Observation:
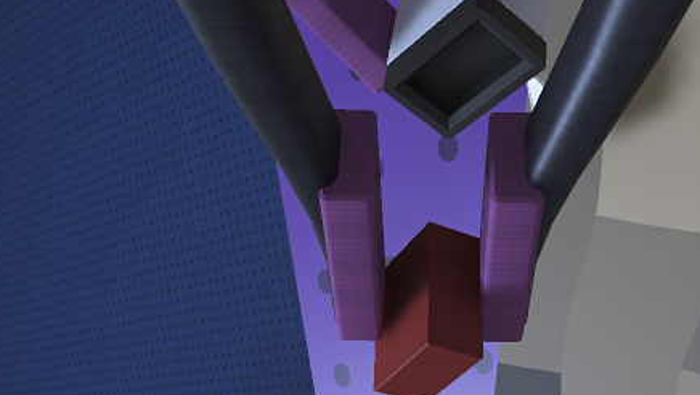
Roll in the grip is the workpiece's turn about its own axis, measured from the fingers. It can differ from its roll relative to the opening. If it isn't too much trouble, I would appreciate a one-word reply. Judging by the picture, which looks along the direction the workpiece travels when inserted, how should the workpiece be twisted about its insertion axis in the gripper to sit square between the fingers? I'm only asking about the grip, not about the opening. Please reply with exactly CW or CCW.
CCW

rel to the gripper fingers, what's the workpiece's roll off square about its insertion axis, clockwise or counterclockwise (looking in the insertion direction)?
clockwise

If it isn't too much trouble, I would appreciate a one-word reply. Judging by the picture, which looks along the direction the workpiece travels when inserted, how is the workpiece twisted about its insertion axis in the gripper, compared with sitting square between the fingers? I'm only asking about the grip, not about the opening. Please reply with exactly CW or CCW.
CW

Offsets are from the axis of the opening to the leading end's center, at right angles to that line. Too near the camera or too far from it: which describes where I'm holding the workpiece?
Too far from it.

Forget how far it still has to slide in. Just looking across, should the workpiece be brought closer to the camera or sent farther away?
closer

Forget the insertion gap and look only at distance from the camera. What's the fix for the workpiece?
Move it toward the camera.

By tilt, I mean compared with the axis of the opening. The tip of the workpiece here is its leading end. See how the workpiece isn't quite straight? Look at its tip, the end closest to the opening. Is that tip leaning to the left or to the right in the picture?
Left

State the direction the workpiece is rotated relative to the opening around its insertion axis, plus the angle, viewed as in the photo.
counterclockwise, 13°

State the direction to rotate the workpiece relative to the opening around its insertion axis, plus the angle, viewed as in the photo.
clockwise, 13°

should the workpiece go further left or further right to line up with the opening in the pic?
further right

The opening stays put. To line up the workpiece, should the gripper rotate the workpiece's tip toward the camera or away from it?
Rotate the tip 7° away from the camera.

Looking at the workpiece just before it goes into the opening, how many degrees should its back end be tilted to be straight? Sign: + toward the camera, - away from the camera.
+7°

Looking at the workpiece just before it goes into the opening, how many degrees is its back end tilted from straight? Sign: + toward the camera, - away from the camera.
-7°
